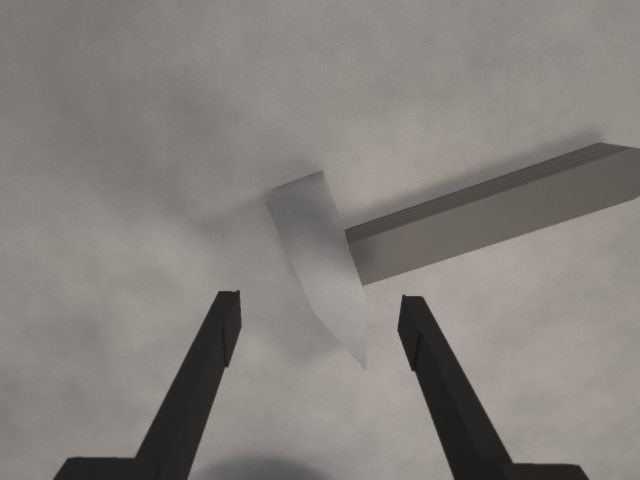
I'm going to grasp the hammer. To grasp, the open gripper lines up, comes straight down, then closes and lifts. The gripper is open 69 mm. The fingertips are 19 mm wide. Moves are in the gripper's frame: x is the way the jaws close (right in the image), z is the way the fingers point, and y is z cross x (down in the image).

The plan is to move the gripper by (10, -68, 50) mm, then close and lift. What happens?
The fingers miss it, and close on air.

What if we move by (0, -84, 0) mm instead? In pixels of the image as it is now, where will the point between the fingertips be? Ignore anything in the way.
(329, 103)

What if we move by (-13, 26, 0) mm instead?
(290, 358)

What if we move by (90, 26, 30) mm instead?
(481, 323)

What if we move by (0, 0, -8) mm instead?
(320, 321)

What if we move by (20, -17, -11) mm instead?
(372, 289)

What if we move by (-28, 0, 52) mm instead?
(271, 257)
